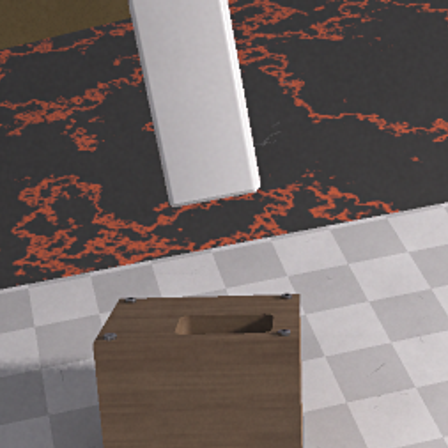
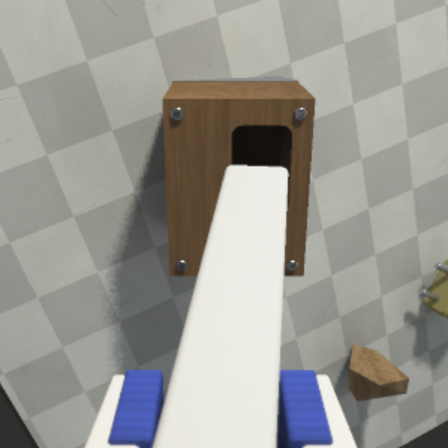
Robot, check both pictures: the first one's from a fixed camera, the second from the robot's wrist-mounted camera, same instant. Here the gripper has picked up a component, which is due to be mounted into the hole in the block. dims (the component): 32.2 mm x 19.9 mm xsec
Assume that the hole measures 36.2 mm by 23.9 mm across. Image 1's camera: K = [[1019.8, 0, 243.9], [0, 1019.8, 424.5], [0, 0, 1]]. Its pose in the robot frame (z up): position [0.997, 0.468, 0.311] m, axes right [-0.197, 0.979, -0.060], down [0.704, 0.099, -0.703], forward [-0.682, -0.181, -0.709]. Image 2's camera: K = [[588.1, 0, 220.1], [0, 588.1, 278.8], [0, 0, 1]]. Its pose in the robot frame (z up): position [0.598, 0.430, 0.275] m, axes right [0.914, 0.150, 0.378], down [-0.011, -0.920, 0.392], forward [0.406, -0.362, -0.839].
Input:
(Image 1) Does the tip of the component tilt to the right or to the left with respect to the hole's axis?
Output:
right
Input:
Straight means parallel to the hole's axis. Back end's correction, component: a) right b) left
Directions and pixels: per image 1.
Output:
a
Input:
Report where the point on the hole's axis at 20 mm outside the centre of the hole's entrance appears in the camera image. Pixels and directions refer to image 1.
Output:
x=222, y=272
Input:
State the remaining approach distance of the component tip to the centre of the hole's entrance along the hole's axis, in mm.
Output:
46.4 mm
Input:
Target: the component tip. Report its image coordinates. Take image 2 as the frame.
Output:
x=255, y=210
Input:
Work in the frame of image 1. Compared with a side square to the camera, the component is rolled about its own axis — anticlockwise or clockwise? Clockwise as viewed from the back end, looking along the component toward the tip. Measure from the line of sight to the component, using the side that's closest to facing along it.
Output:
clockwise
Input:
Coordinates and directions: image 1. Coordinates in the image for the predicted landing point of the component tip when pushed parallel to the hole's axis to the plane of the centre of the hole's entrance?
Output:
x=222, y=320
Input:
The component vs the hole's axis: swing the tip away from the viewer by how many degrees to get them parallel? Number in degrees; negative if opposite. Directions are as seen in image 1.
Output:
7
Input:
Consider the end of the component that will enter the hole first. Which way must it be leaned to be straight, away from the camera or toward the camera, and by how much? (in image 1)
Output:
Away from the camera, 7°
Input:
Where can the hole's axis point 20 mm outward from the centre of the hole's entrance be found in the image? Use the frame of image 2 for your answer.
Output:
x=264, y=185
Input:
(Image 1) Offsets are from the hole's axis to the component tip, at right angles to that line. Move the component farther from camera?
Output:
No
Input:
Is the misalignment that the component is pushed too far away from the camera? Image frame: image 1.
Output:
Yes
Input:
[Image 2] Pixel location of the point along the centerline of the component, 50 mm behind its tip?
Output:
x=243, y=297
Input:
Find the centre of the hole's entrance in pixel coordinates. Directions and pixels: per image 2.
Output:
x=260, y=171
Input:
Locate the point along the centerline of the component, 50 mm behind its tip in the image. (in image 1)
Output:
x=188, y=54
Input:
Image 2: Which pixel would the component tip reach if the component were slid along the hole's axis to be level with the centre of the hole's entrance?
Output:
x=249, y=173
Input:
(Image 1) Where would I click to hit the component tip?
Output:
x=216, y=198
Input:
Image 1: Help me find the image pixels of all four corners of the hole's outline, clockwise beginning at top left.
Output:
x=180, y=315, x=273, y=313, x=271, y=332, x=173, y=334
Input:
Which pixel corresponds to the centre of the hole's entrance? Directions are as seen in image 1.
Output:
x=224, y=323
